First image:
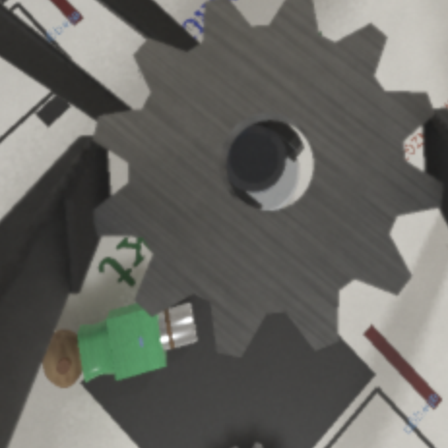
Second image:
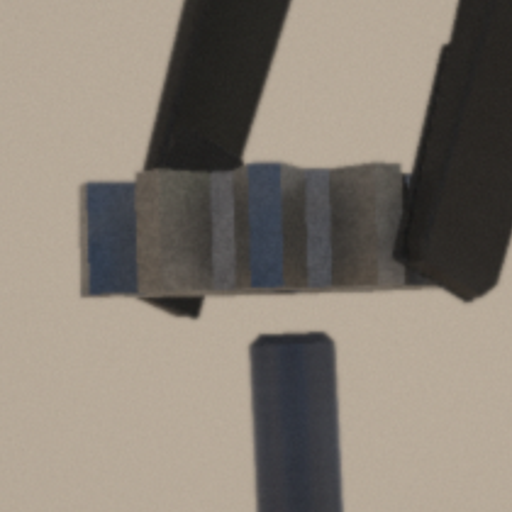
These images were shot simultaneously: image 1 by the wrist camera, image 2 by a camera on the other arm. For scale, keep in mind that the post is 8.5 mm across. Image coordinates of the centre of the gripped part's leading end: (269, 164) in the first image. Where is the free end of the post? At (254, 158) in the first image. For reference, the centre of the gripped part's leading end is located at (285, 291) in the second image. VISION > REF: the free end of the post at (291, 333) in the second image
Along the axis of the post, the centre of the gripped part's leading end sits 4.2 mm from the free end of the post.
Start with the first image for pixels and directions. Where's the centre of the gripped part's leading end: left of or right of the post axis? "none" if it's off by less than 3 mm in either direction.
none
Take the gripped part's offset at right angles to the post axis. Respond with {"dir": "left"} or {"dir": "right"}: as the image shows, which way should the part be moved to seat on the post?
{"dir": "left"}
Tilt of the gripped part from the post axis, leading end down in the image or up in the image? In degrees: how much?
0°
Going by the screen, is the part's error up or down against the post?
The error is down on the screen.
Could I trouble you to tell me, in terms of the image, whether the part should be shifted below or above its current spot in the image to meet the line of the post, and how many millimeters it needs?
Above, 0.9 mm
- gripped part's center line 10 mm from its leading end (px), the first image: (267, 161)
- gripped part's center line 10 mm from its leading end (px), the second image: (282, 191)
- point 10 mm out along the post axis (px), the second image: (287, 231)
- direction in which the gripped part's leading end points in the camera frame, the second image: [0.03, 1.00, -0.02]
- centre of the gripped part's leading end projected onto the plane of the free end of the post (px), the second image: (286, 333)
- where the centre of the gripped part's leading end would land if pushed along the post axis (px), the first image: (269, 165)
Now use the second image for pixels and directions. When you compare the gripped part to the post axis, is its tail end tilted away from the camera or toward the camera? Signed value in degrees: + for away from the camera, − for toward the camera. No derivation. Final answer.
-1
